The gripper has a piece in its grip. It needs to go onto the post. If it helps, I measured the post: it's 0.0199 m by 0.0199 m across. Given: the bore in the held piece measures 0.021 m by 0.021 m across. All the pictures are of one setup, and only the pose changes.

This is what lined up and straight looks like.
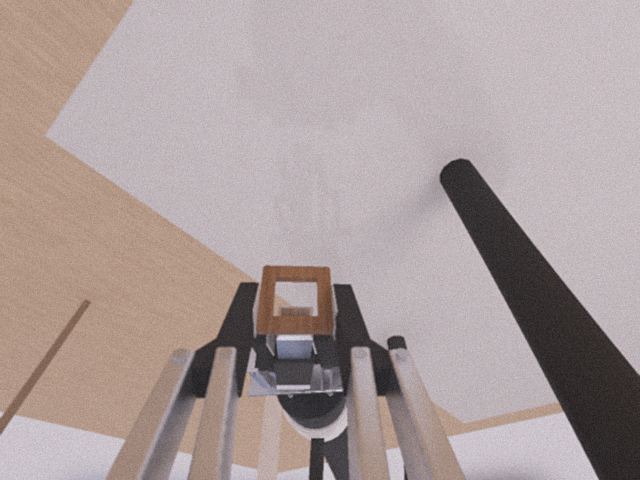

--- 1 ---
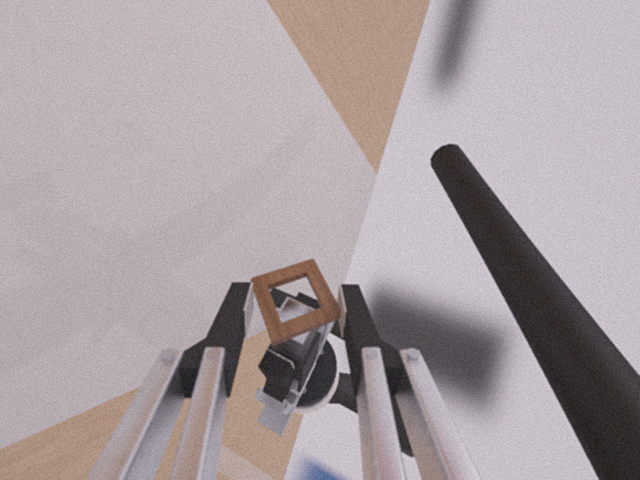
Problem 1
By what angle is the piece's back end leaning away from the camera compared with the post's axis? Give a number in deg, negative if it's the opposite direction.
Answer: 0
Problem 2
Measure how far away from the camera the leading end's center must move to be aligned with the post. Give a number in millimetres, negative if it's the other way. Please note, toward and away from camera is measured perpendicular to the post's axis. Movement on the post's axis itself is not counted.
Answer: -3.0
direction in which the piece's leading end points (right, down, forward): [-0.08, 0.64, 0.77]

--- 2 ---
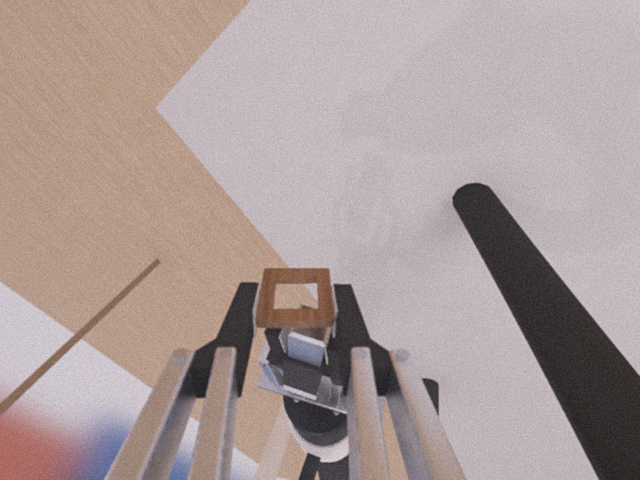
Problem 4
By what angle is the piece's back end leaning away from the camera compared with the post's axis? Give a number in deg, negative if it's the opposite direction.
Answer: 13
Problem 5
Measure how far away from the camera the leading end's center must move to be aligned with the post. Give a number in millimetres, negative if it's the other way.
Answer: -3.8
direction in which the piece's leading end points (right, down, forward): [-0.03, 0.81, 0.59]

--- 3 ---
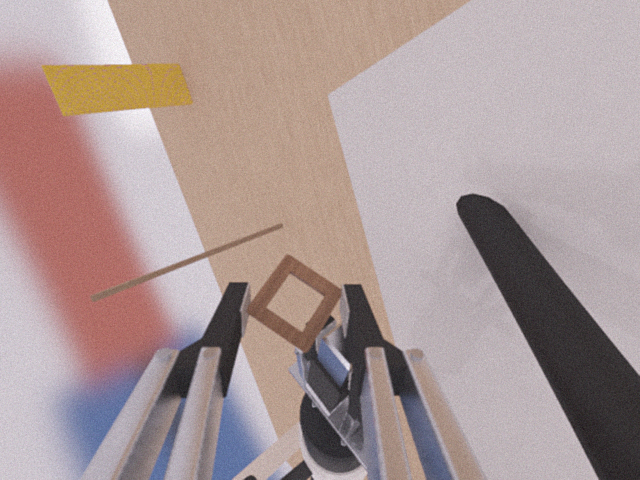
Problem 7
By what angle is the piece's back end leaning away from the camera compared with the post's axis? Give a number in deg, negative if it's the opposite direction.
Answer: -17
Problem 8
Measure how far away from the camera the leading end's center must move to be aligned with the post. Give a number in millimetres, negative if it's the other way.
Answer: -9.5
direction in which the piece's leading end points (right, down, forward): [-0.16, 0.35, 0.92]

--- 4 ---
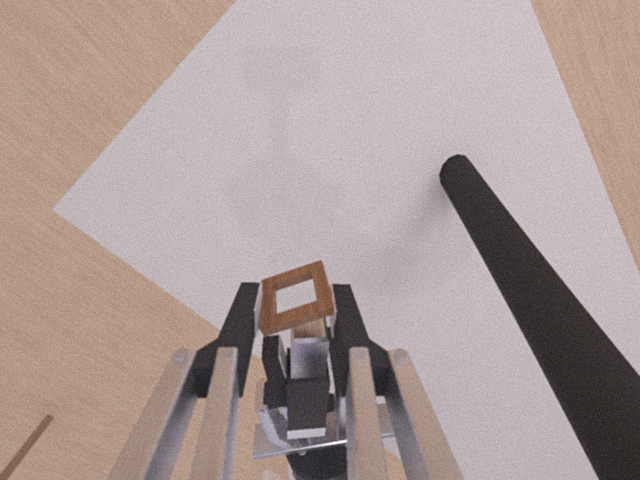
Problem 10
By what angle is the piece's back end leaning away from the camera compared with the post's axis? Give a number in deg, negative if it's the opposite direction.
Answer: -1
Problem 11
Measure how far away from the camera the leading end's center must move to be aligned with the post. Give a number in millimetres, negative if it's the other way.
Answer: 1.4
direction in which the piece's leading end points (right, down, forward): [0.29, 0.78, 0.55]
